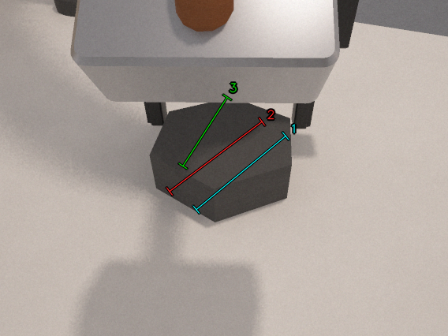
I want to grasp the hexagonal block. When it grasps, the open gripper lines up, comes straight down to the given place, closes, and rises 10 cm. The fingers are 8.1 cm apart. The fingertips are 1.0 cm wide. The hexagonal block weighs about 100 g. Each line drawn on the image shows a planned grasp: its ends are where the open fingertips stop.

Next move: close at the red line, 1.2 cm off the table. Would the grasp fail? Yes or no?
No
